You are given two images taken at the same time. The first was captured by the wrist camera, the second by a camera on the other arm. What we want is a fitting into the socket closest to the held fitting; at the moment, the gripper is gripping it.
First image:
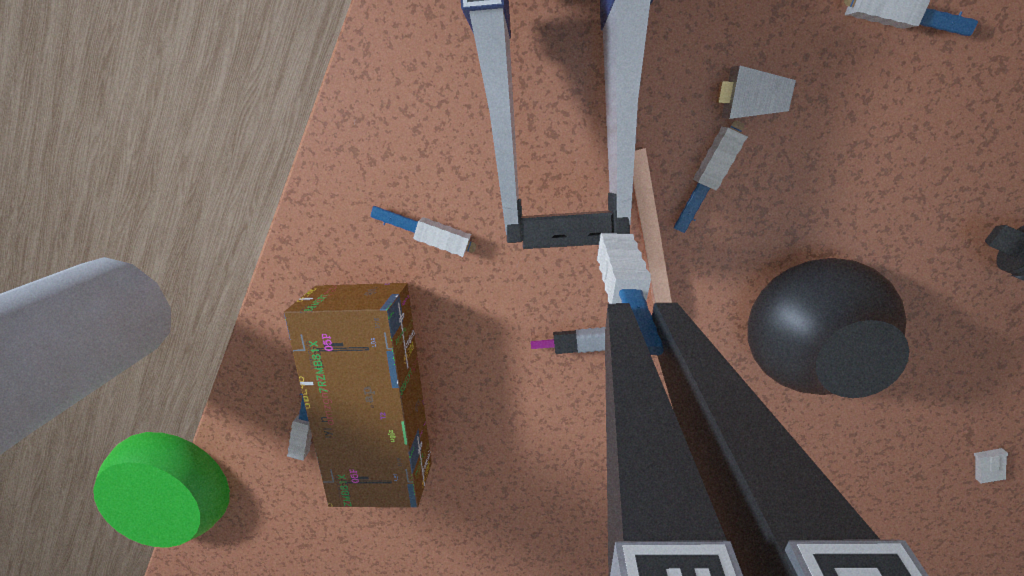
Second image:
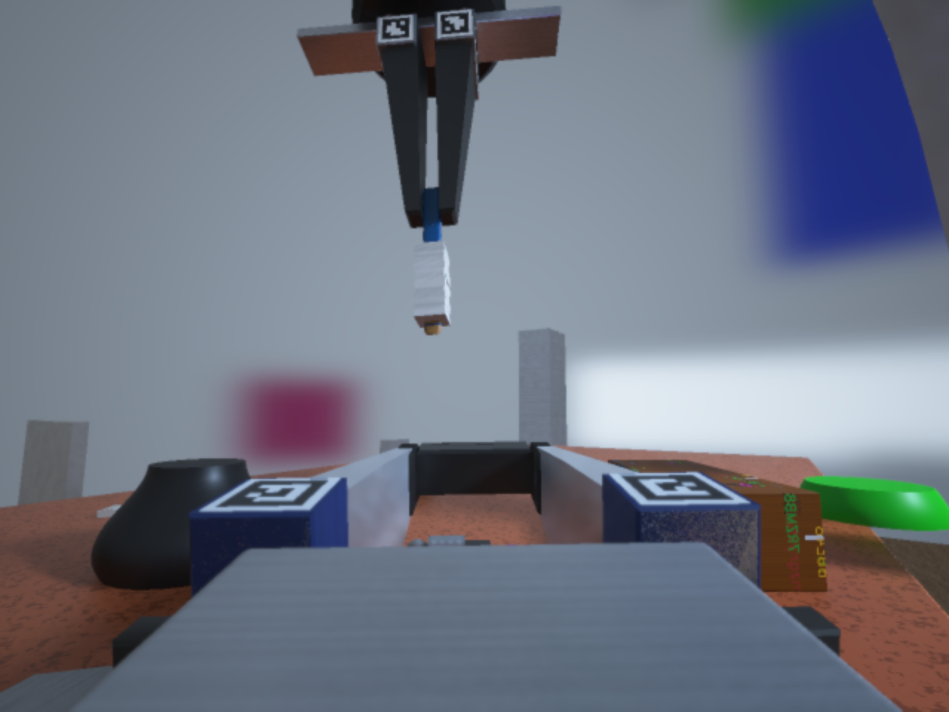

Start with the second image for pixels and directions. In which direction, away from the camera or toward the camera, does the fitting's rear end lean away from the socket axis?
Away

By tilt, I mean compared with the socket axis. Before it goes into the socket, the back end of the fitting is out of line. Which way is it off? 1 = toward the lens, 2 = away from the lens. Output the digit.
2

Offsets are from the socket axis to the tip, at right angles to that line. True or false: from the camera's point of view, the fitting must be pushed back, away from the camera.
True

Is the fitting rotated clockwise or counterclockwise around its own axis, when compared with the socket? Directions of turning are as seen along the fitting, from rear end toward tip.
Clockwise

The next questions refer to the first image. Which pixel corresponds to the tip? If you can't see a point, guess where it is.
(612, 240)

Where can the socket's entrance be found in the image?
(595, 234)

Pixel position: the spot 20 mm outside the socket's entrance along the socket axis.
(600, 239)

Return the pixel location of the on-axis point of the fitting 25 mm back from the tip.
(624, 275)

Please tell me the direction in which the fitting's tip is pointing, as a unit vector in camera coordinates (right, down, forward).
[0.01, -0.54, 0.84]

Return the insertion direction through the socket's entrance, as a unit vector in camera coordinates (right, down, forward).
[0.06, -0.21, 0.98]

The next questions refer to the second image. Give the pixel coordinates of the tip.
(432, 334)

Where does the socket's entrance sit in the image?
(440, 444)

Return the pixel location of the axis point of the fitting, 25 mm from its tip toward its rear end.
(432, 274)

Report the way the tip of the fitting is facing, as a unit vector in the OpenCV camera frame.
[0.04, 0.95, -0.32]

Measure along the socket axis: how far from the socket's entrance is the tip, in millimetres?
41.4 mm

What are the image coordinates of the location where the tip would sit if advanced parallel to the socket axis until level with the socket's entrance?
(434, 445)

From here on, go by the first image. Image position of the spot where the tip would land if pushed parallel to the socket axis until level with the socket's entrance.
(600, 230)

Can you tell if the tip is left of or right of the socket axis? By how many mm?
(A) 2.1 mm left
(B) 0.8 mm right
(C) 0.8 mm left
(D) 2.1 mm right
D

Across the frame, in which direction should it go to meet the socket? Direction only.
left

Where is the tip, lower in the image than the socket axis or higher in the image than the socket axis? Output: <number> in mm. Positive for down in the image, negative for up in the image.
-1.9

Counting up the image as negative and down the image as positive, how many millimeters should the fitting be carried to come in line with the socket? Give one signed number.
+1.9 mm
